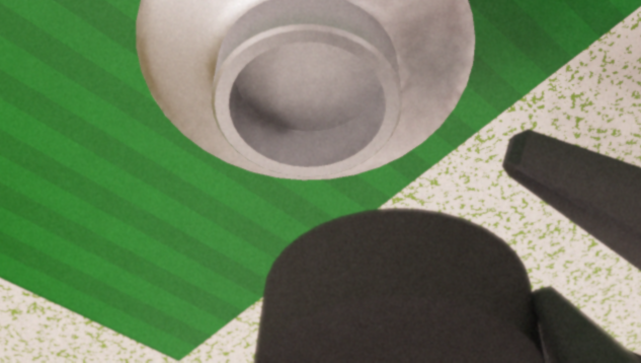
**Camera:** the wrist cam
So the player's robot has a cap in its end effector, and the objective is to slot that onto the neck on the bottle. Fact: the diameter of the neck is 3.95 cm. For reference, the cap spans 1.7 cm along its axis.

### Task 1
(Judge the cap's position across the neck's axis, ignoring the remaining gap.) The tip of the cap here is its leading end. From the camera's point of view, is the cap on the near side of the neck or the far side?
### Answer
The far side.

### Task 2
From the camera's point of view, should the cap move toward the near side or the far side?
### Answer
Toward the near side.

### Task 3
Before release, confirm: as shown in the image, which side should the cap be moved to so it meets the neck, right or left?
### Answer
Left

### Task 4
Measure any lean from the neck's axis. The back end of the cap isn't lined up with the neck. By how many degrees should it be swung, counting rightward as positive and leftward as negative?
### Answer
+4°
